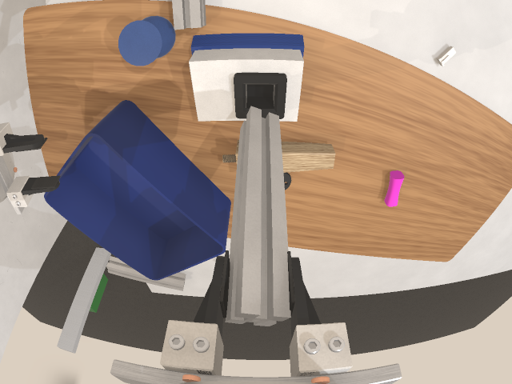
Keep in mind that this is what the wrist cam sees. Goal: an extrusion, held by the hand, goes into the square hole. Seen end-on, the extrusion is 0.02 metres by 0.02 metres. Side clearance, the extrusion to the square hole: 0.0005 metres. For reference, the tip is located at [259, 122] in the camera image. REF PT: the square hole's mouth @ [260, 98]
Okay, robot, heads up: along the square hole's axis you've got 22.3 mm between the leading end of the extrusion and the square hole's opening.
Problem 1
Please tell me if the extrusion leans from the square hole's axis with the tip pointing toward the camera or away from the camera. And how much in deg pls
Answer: 0°
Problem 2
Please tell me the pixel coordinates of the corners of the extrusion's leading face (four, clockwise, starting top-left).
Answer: [251, 106], [279, 115], [266, 137], [240, 128]
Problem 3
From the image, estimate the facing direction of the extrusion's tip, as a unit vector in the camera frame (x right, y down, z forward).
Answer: [0.02, -0.78, 0.63]
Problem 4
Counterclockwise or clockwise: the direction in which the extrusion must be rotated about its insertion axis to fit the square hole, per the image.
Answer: counterclockwise
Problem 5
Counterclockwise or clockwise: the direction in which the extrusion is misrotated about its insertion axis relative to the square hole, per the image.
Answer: clockwise
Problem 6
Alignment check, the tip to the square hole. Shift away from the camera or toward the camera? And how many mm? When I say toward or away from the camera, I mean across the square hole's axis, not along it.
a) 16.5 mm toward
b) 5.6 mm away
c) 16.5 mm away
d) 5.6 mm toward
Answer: d
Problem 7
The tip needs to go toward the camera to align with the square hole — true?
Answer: Yes
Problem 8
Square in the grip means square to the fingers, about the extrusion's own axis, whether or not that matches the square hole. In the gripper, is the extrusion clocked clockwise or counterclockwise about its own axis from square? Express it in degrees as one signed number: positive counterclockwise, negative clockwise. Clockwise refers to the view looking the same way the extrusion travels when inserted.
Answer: -22
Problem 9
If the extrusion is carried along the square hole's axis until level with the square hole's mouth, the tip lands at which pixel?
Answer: [259, 104]
